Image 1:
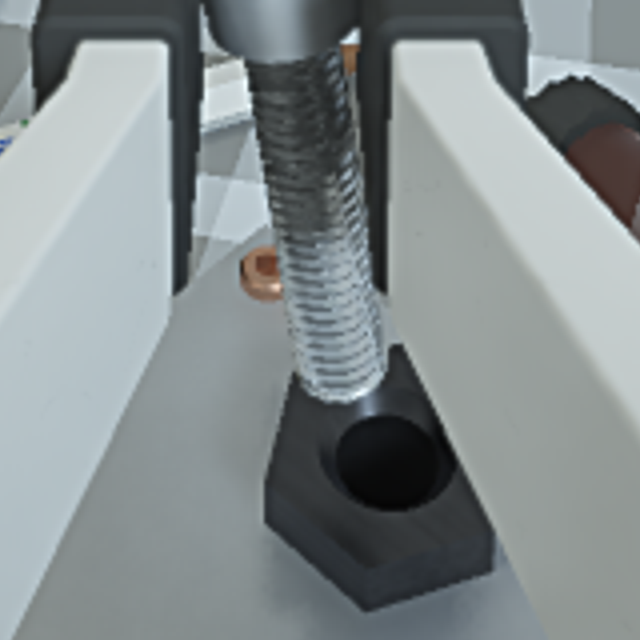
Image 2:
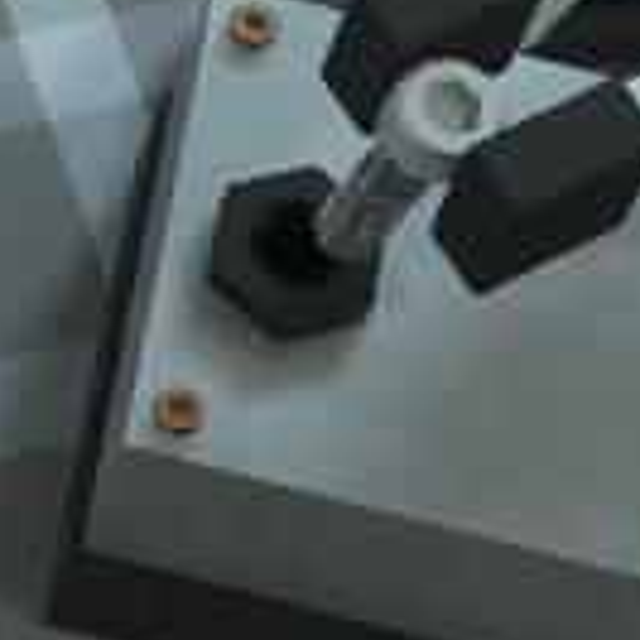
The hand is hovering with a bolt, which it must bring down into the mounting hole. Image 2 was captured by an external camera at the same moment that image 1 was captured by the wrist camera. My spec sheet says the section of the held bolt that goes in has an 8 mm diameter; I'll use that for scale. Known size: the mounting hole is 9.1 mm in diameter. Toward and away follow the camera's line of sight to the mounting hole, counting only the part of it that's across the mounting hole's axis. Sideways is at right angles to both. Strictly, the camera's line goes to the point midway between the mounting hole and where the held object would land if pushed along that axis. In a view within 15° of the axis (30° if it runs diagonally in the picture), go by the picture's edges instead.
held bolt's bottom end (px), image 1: (342, 363)
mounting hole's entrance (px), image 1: (387, 445)
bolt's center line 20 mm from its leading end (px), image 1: (310, 164)
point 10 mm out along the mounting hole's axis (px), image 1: (389, 352)
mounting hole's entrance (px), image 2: (299, 245)
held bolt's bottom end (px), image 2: (347, 229)
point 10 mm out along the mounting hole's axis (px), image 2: (316, 208)
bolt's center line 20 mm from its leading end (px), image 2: (396, 172)
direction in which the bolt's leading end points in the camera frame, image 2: [-0.07, 0.43, 0.90]
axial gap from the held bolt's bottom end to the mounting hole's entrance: 10.4 mm
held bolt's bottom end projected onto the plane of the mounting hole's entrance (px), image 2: (330, 268)
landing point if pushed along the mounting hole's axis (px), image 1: (340, 462)
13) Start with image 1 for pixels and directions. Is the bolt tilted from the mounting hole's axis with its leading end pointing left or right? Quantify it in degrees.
8° right
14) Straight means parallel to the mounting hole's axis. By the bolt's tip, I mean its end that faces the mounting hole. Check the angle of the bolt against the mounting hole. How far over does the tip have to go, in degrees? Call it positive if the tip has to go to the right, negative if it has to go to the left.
-8°
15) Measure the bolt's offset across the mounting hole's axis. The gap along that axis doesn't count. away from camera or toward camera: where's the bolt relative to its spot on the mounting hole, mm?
toward camera, 1.9 mm
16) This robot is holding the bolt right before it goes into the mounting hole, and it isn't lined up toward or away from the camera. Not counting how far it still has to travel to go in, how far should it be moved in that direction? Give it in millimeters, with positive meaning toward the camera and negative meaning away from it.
-1.9 mm
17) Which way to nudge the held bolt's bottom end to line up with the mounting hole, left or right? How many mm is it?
4.0 mm right
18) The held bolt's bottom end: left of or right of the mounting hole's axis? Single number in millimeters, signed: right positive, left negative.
-4.0
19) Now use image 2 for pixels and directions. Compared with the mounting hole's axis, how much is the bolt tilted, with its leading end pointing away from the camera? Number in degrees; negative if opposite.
4
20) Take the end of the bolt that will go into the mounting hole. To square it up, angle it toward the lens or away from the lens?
Toward the lens
